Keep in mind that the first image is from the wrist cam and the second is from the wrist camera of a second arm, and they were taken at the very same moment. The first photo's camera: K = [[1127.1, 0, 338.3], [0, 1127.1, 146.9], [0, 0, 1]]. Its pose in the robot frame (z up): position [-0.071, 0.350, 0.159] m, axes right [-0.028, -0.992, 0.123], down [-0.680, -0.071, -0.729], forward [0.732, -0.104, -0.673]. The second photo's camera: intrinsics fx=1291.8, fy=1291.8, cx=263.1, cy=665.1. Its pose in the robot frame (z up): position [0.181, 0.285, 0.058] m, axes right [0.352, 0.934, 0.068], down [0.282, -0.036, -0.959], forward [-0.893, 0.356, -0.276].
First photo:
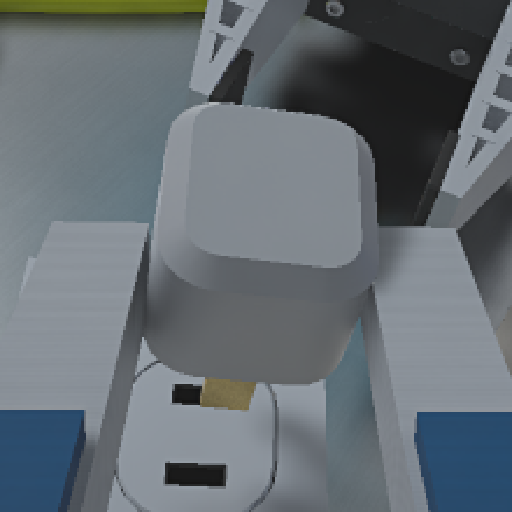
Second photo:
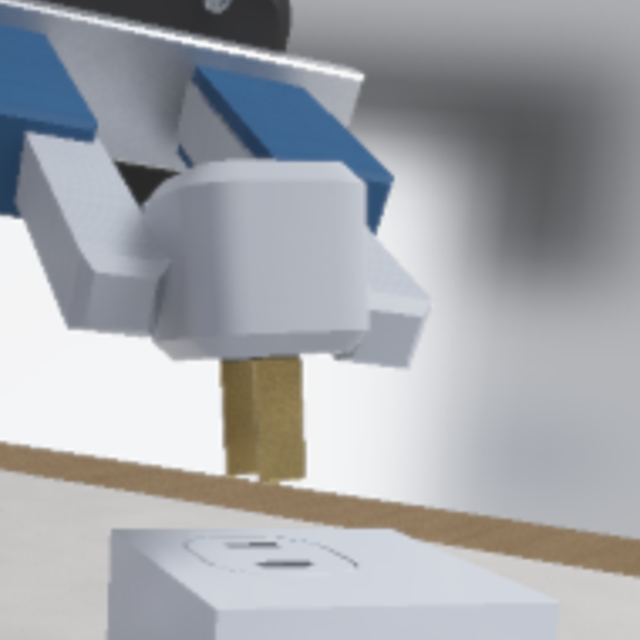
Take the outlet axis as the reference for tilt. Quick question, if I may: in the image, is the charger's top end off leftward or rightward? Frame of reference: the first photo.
It is off 5° rightward.

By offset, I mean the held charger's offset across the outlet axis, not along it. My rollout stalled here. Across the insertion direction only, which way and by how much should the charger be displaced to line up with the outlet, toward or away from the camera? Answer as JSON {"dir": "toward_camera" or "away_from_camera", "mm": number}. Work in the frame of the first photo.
{"dir": "toward_camera", "mm": 4.1}

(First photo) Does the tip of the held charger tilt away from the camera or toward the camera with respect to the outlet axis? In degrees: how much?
away, 5°

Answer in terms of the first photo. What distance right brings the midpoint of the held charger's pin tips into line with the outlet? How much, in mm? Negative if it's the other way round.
-2.9

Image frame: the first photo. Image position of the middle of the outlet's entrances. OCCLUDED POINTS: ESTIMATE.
[198, 433]

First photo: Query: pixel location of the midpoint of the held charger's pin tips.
[225, 362]

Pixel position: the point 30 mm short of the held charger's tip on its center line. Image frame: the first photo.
[262, 227]

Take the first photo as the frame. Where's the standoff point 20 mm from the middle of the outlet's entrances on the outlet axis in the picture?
[205, 345]

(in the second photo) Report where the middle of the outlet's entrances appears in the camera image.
[268, 554]

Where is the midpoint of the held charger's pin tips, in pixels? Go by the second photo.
[264, 479]

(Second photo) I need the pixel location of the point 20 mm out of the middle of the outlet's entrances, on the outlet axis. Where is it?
[278, 409]

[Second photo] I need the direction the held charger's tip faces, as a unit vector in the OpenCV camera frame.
[0.05, 0.97, 0.23]

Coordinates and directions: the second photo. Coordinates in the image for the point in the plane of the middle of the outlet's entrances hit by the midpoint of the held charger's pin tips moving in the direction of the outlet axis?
[259, 560]

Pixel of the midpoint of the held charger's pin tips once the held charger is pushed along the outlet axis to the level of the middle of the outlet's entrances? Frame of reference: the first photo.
[221, 409]
